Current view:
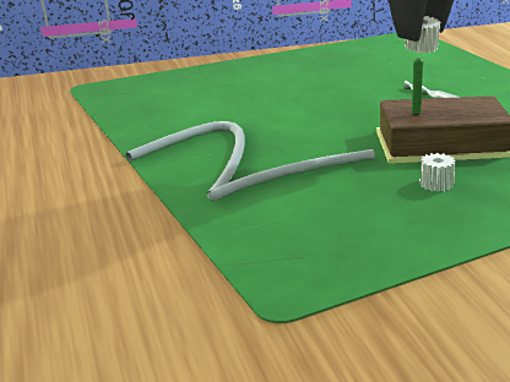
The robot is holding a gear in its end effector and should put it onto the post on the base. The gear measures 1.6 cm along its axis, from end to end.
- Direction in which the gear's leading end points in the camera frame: [-0.06, 0.78, 0.62]
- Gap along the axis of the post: 8.2 mm
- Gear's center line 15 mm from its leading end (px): (423,23)
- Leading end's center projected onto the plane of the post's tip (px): (420,59)
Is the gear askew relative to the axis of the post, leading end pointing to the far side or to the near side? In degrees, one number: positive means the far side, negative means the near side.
6
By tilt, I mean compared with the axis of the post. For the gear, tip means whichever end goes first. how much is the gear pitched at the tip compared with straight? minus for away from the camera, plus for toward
-6°
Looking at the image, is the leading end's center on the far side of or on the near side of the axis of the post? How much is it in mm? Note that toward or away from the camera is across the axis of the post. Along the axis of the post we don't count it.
Unclear from this view: somewhere between 9.0 mm to the near side and 2.0 mm to the far side. I'd look again from closer, or from another side.
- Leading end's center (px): (421,46)
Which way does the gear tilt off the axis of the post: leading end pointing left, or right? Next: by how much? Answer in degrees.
Left, 3°
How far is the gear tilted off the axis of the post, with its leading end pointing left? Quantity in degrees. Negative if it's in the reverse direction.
3
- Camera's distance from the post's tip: 52.6 cm
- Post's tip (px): (418,58)
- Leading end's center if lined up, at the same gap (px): (419,46)
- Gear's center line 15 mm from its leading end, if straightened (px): (422,23)
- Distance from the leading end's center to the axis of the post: 1.6 mm
